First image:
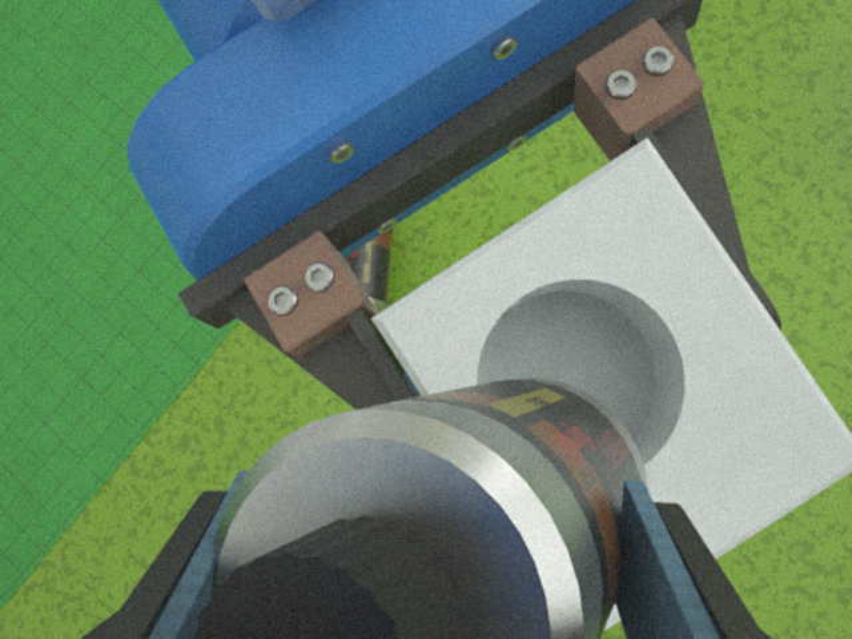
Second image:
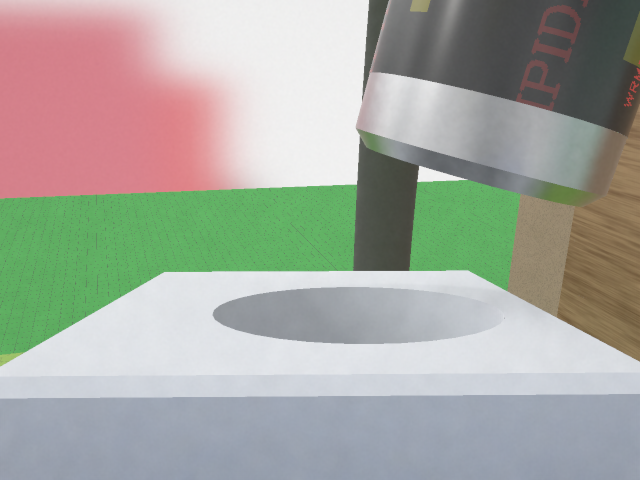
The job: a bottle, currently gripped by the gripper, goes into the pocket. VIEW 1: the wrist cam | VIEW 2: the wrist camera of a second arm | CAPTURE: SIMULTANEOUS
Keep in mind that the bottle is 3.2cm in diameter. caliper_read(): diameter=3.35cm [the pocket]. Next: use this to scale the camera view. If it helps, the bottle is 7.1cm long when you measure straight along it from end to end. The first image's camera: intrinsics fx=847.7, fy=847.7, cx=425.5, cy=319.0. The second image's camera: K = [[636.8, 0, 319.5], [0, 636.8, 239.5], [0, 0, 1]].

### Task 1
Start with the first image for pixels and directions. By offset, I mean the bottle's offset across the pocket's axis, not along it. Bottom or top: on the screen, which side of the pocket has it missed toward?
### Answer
bottom
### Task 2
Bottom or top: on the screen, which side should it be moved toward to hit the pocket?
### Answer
top
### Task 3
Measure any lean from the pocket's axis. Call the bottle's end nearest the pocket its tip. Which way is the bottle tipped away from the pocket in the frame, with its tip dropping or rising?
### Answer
rising
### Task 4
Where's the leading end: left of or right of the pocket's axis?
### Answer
Left
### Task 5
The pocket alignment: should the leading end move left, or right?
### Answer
Right
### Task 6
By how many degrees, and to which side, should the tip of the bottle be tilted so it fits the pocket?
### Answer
16° to the left
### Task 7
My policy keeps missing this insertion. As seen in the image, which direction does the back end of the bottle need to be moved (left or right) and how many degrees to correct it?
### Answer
Right, 16 degrees
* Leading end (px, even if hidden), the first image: (534, 488)
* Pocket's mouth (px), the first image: (580, 382)
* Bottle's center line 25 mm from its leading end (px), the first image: (488, 525)
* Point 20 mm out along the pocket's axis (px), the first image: (598, 385)
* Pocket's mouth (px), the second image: (356, 309)
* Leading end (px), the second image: (471, 174)
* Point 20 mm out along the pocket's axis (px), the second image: (356, 137)
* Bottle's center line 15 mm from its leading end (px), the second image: (508, 57)
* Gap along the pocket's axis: 15.9 mm
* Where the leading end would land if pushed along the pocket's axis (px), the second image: (469, 297)
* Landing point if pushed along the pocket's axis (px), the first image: (527, 474)
